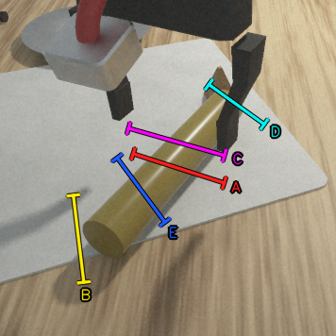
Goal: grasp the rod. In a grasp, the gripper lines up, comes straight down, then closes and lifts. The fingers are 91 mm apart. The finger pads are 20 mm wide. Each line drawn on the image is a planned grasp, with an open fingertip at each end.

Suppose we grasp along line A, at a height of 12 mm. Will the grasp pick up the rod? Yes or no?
Yes
